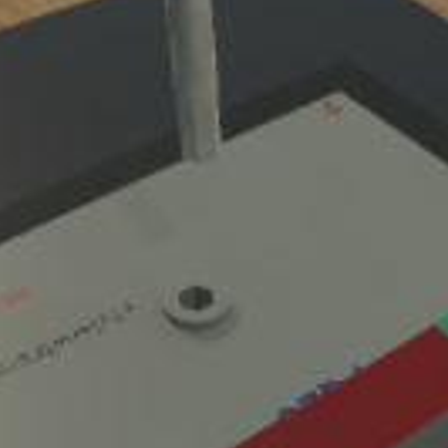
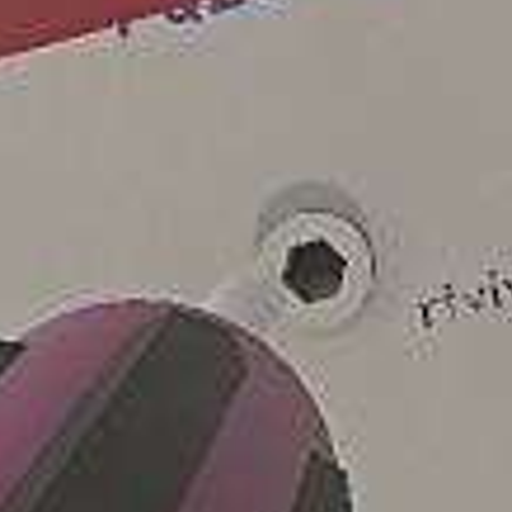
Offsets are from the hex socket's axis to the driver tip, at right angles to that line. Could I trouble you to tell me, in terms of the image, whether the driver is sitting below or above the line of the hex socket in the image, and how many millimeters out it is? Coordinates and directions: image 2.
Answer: Above, 2.9 mm
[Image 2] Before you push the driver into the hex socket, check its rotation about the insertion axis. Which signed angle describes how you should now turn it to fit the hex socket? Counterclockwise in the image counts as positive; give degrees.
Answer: +15°
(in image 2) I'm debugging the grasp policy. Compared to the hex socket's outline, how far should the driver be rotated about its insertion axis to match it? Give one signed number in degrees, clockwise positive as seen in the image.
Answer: -15°
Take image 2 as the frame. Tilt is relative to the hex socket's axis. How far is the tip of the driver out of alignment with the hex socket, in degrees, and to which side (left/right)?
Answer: 3 degrees, left
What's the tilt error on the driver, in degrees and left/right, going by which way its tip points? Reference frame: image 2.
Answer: 3° left
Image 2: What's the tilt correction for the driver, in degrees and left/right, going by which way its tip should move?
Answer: 3° right
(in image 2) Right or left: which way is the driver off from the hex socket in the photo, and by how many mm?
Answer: Left, 0.7 mm
